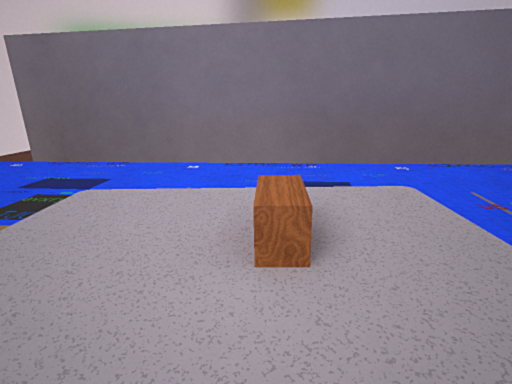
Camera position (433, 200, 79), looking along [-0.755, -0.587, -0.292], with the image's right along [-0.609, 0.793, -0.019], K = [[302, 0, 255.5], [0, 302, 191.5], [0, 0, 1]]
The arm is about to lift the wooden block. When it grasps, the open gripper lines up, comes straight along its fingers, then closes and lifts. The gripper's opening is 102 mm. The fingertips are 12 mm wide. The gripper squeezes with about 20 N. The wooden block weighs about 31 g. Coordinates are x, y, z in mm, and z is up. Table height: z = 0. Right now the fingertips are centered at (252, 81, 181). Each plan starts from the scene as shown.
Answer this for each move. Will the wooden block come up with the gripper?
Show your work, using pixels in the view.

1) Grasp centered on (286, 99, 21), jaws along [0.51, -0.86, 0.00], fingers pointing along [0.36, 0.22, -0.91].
Open fingertips: (193, 196) and (358, 199)
Their height above the table: 21 mm
Way in: clear.
The fingers overlap it by 15 mm from their tips.
Width at the pads: 28 mm
Once gripped, the pads press on it head-on.
Weight: about 31 g
Center of mass: (280, 215)
The pads can hold that.
Answer: Yes.

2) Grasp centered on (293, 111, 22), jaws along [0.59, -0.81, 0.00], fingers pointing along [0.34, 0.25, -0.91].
Open fingertips: (194, 203) and (371, 201)
Their height above the table: 22 mm
Way in: clear.
The fingers overlap it by 14 mm from their tips.
Width at the pads: 26 mm
Once gripped, the pads press on it head-on.
Weight: about 31 g
Center of mass: (280, 215)
The pads can hold that.
Answer: Yes.

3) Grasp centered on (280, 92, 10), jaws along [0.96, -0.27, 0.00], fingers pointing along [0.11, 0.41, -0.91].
Open fingertips: (198, 230) and (320, 194)
Their height above the table: 10 mm
Way in: clear.
The fingers overlap it by 23 mm from their tips.
They only catch its edge, so the first finger pushes it aside.
Answer: No.

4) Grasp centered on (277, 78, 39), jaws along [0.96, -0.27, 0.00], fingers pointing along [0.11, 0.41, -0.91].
Open fingertips: (182, 176) and (307, 154)
Their height above the table: 39 mm
Way in: clear.
Between the pads: nothing. They close 9 mm short of it.
Answer: No.

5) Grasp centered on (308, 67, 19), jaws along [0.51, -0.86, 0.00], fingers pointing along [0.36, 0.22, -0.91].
Open fingertips: (134, 199) and (293, 202)
Their height above the table: 19 mm
Way in: a finger hits the wooden block at (301, 177).
Answer: No.

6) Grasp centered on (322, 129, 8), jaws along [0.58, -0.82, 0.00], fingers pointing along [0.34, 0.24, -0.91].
Open fingertips: (178, 253) and (389, 253)
Their height above the table: 8 mm
Way in: clear.
The fingers overlap it by 29 mm from their tips.
Width at the pads: 26 mm
Once gripped, the pads press on it head-on.
Weight: about 31 g
Center of mass: (280, 215)
The pads can hold that.
Answer: Yes.
